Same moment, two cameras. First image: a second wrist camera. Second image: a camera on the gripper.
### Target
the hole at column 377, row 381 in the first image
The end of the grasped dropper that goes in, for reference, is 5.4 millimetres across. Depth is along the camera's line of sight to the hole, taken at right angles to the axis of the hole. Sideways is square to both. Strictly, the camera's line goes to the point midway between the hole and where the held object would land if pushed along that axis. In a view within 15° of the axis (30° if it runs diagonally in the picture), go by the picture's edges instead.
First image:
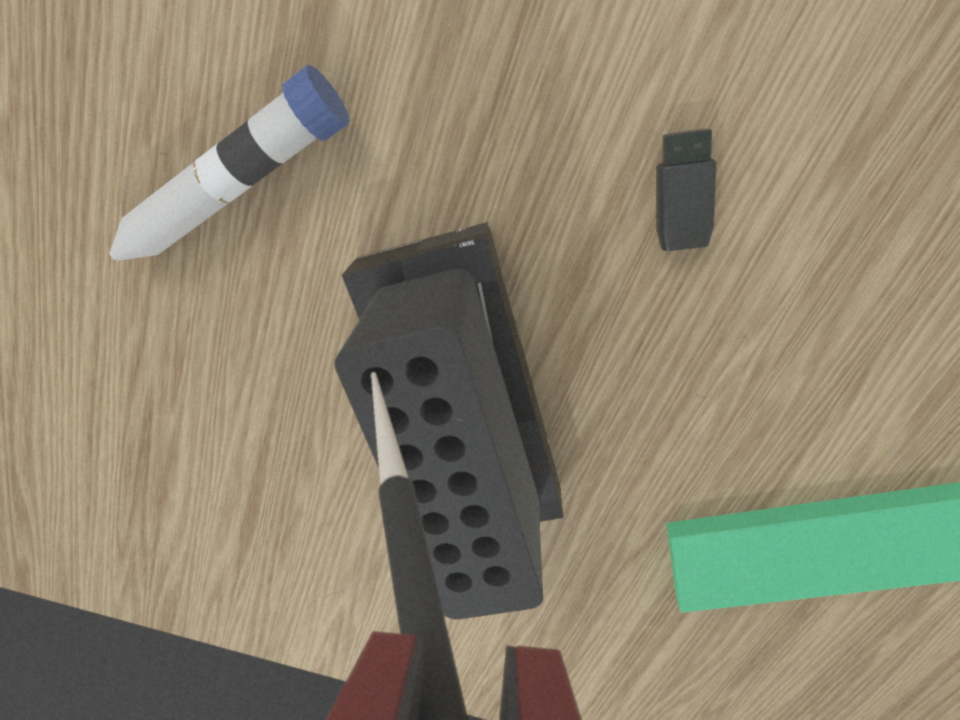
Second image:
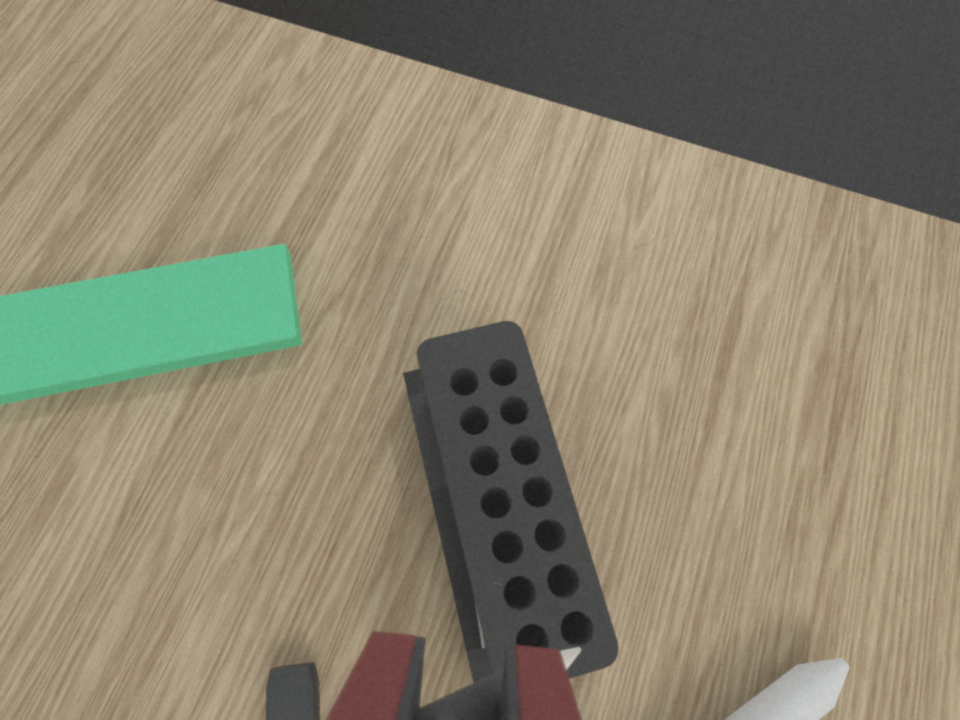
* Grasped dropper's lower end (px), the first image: (373, 374)
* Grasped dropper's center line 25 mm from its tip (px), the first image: (384, 431)
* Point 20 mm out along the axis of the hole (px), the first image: (358, 423)
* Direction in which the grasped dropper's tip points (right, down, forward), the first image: [-0.25, -0.47, 0.85]
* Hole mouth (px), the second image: (577, 629)
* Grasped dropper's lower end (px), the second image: (578, 649)
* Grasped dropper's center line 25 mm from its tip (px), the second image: (562, 659)
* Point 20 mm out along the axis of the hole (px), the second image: (591, 638)
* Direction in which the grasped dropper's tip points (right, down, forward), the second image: [0.29, 0.35, 0.89]
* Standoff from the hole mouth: 4.1 mm
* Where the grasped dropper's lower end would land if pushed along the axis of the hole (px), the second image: (576, 647)
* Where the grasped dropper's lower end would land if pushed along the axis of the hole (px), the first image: (377, 367)
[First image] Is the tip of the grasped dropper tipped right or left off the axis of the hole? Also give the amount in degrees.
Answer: 17° left
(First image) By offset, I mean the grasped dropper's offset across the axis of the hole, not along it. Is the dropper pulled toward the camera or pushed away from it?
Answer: pulled
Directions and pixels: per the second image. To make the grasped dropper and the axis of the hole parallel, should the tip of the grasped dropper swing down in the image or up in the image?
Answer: Up
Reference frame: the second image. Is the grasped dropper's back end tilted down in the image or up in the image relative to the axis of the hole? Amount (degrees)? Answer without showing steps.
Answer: 2° up
